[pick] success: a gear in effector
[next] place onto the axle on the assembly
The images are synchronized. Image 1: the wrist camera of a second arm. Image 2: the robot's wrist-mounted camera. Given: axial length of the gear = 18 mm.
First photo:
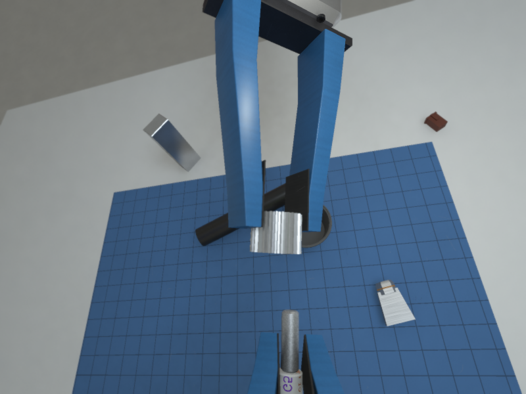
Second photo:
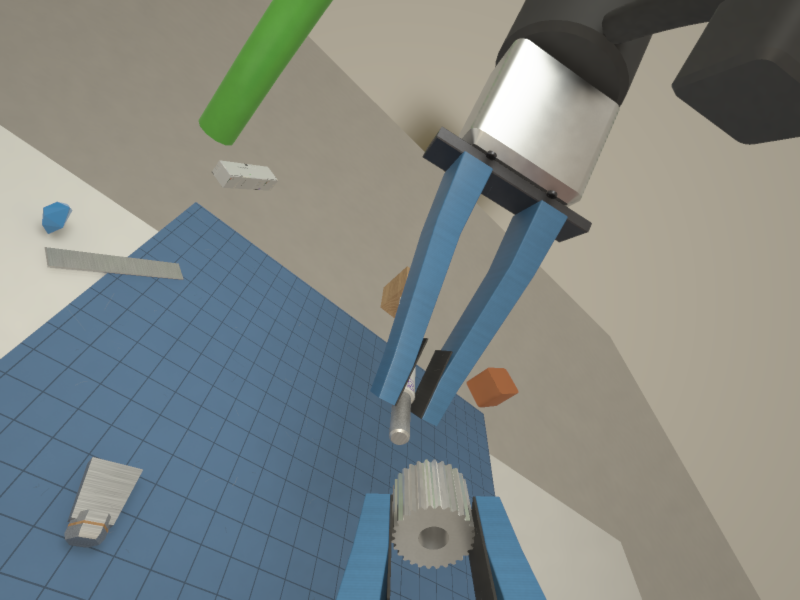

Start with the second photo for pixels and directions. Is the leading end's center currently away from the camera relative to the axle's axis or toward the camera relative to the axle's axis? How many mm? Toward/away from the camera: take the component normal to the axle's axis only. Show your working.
The second photo: leading end at [429, 489], axle at [399, 438]
The first photo: leading end at [275, 252], axle at [290, 310]
Let g be the gap along the axis, d the offset away from the second photo's camera, and s the offset to the right in the second photo
s ≈ 11.4 mm
In the second photo it looks 15.4 mm out along the axis: 0.69 g + 0.73 d - 0.04 s = 15.4
In the first photo it looks 25.4 mm out along the axis: 0.99 g + 0.1 d - 0.07 s = 25.4
Solving: g = 26.8 mm, d = -3.6 mm
Answer: Toward, 3.6 mm

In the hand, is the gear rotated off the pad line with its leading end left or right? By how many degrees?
0°

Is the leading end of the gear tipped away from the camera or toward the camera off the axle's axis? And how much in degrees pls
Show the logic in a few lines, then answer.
If it were straight, the gear would be seen about 49° from end-on
It's seen about 44° from end-on
Its rear end leans 49 - 44 = 5° toward the camera, so its leading end points away from the camera
Answer: Away, 5°

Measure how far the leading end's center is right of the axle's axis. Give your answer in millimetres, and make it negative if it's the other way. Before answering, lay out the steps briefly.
Leading end at [429, 489], axle at [399, 438]
Gap along the axis ≈ 26.7 mm
Pushed straight on, it lands at [428, 432]
Its miss has a component of 29.0 px right
Scale that way ≈ 2.54 px/mm
Offset = 29.0 / 2.54 = 11.4 mm
Answer: +11.4
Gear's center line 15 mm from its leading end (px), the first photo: [276, 221]
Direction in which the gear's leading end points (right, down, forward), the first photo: [-0.04, 0.98, -0.17]
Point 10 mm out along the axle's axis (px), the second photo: [397, 457]
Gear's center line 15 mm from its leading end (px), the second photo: [432, 528]
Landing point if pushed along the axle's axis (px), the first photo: [273, 312]
